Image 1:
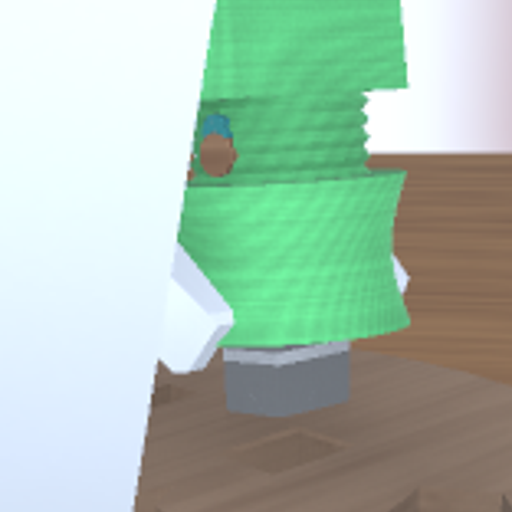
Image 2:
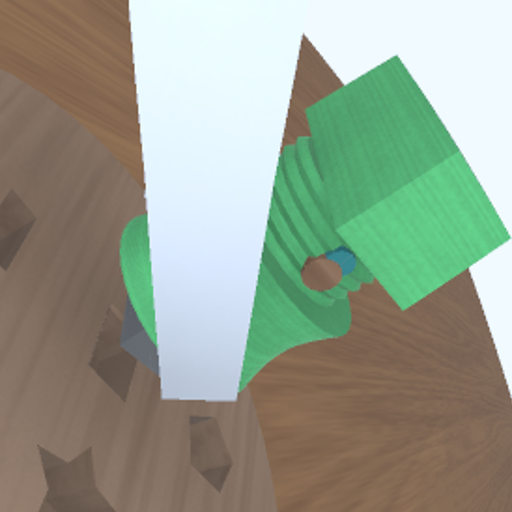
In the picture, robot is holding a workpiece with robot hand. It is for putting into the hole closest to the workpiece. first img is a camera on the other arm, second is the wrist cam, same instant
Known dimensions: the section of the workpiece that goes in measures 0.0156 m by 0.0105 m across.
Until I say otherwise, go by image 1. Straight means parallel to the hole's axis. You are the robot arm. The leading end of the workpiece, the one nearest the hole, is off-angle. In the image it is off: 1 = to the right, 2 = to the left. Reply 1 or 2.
1
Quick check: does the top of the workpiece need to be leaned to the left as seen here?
No.
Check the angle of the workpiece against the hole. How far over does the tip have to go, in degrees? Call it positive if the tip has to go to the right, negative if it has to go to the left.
-2°
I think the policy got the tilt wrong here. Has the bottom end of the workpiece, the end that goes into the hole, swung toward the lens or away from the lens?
toward
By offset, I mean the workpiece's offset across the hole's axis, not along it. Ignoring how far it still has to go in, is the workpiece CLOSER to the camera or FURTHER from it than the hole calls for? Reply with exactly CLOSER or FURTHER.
FURTHER
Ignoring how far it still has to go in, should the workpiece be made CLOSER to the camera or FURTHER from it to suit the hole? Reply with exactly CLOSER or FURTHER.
CLOSER
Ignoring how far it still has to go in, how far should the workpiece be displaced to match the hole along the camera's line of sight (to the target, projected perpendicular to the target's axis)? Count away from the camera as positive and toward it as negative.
-2 mm
